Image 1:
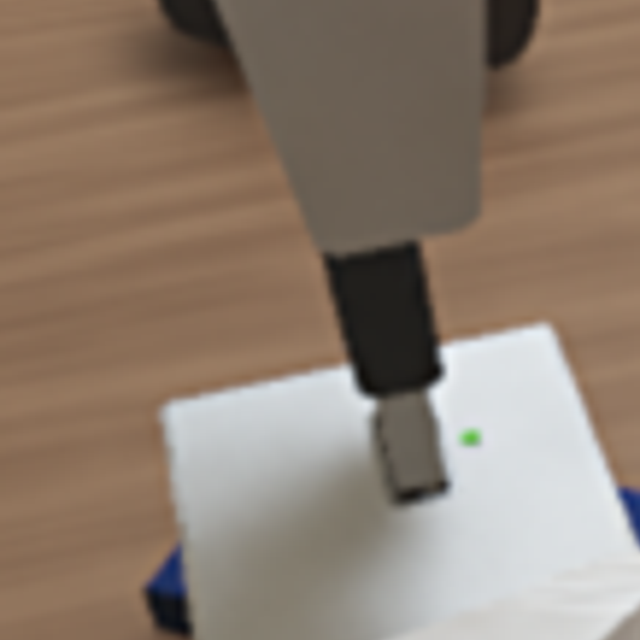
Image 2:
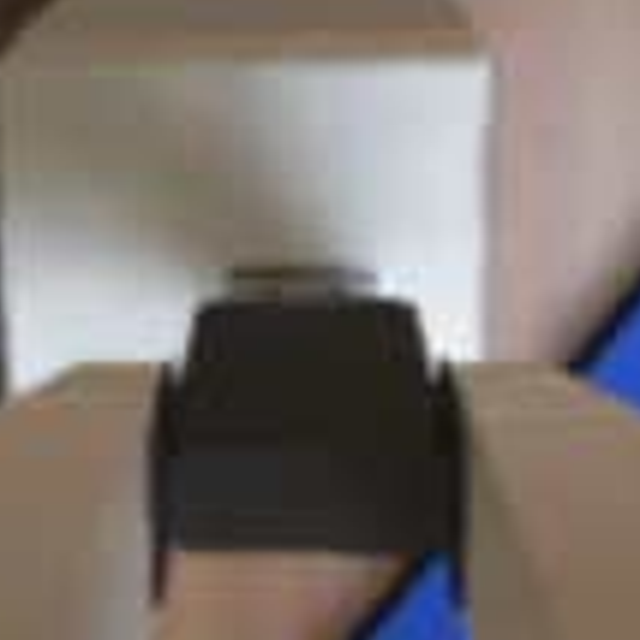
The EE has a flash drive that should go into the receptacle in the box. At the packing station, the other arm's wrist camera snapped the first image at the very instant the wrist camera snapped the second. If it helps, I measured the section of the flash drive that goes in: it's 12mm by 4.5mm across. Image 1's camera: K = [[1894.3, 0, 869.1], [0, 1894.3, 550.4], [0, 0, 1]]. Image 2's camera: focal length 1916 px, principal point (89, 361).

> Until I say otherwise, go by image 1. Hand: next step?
It's lined up and straight, so slide it straight in.
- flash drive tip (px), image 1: (410, 444)
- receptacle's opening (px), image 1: (412, 452)
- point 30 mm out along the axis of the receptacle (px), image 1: (348, 158)
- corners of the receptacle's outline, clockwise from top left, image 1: (373, 416), (426, 404), (453, 490), (397, 503)
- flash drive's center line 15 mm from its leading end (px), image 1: (380, 306)
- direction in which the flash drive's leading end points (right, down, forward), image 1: [0.00, 0.72, 0.69]
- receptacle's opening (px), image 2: (305, 299)
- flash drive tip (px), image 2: (305, 301)
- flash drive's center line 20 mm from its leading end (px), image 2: (305, 369)
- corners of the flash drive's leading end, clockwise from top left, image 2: (234, 277), (377, 275), (376, 326), (234, 327)
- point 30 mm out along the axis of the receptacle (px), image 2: (306, 406)
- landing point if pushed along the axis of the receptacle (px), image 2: (305, 299)
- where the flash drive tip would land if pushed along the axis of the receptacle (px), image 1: (412, 452)

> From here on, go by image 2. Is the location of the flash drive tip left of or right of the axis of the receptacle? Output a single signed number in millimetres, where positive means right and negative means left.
0
